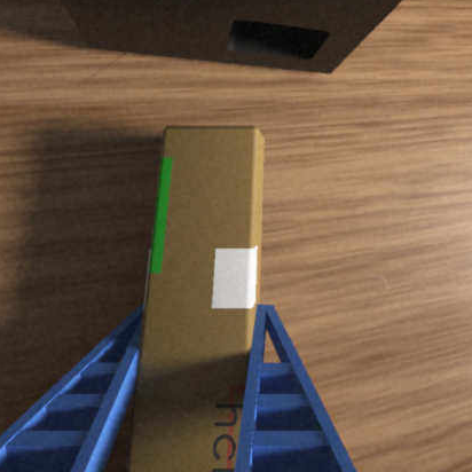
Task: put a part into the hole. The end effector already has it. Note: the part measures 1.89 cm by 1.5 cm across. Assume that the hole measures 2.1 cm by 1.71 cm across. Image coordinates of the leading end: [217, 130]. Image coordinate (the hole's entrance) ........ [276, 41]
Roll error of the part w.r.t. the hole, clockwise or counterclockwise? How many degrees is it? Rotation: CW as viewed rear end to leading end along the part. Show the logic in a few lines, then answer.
Across its leading end, its midline runs from [177, 130] to [258, 130]
Matched to the hole, that would run from [175, 129] to [258, 132]
So it's rolled about 15° counterclockwise
So: 15° counterclockwise
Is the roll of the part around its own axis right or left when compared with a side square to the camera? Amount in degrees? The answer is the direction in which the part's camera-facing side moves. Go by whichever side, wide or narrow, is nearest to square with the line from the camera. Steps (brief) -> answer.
Across its leading end, its midline runs from [177, 130] to [258, 130]
Square to the camera, that would run from [175, 129] to [258, 132]
So it's rolled about 12° left
So: 12° left
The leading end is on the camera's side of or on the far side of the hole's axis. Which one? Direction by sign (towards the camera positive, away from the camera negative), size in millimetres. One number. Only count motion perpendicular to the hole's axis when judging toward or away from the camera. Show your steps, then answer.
Leading end at [217, 130], hole at [276, 41]
Gap along the axis ≈ 19.9 mm
Pushed straight in, it lands at [225, 45]
Its miss has a component of 7.5 px away from the camera
Scale that way ≈ 1.76 px/mm
Offset = 7.5 / 1.76 = 4.3 mm
So: -4.3
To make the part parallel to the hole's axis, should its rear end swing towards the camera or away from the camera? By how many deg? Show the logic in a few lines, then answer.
Leading end at [217, 130]
50 mm back along its center line: [198, 420]
If it were straight, that would be at [189, 427]
The difference has a component of 6.5 px away from the camera
At about 2.75 px/mm, that's 6.5 / 2.75 = 2.4 mm
Its rear end leans asin(2.4 / 50) = 3° that way, so its leading end points towards the camera
So: 3° towards
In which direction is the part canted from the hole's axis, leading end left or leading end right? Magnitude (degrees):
1° left
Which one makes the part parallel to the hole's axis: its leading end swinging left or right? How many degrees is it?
1° right
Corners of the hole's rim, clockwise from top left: [233, 18], [333, 31], [311, 60], [226, 50]
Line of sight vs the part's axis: 81°
